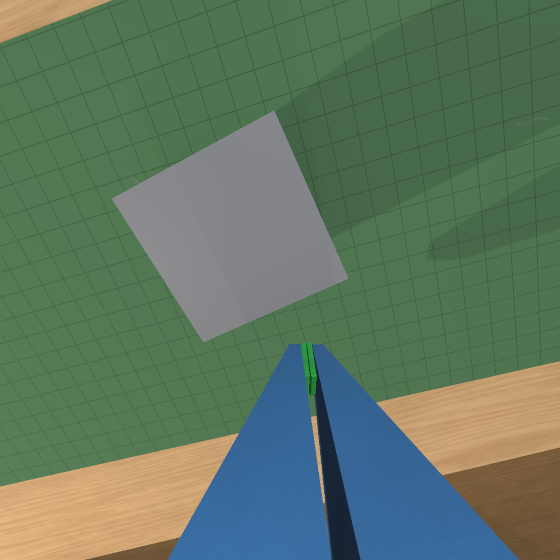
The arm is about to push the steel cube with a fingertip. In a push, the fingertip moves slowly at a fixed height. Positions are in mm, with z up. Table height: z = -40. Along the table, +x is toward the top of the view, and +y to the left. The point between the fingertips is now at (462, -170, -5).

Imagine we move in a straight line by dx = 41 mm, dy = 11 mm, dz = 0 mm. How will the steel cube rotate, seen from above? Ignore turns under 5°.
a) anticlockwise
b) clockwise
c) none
a
